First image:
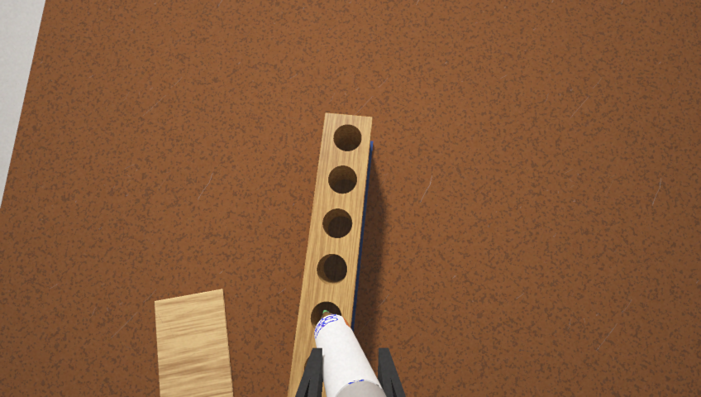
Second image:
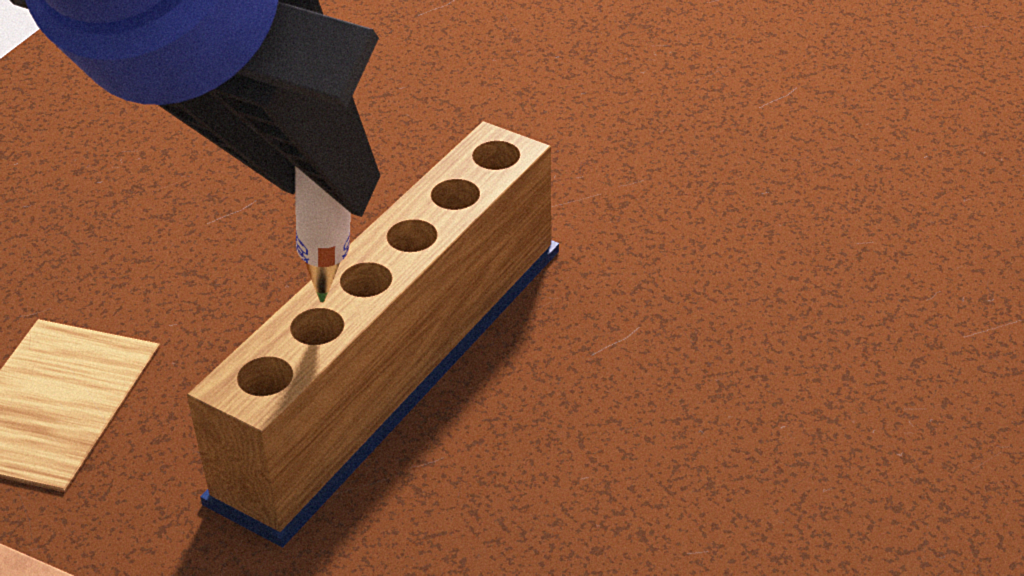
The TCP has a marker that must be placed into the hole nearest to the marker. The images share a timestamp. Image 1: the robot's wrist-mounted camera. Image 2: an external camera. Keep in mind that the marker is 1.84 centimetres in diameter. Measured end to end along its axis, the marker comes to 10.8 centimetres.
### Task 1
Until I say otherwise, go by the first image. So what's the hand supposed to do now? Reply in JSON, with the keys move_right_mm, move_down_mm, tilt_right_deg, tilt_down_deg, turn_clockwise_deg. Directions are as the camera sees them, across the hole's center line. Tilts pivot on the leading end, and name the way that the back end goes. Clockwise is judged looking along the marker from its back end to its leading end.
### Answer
{"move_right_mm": 0.0, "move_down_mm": 5.1, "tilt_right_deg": -12, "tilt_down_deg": -9, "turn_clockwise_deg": 0}
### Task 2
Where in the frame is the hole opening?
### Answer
[326, 317]
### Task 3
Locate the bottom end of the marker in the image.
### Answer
[325, 311]
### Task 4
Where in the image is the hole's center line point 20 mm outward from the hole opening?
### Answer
[322, 324]
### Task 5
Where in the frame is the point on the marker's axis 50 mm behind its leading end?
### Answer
[337, 346]
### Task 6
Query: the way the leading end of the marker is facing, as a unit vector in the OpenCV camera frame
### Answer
[-0.19, 0.03, 0.98]
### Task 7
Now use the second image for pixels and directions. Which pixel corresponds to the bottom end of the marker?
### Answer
[322, 300]
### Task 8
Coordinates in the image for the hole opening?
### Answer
[317, 326]
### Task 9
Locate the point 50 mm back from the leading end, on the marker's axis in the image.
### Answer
[323, 218]
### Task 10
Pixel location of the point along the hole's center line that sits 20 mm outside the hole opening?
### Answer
[311, 285]
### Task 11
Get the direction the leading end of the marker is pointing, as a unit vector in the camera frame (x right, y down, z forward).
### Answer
[-0.10, 0.56, 0.83]
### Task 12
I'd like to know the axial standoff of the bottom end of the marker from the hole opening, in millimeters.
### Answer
8.5 mm
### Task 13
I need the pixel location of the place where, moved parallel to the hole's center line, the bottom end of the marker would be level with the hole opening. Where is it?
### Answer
[324, 317]
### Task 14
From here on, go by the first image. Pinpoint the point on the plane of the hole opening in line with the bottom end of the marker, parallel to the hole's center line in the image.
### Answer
[326, 309]
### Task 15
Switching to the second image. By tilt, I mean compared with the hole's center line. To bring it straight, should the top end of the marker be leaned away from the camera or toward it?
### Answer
Lean it 14.6 degrees away from the camera.
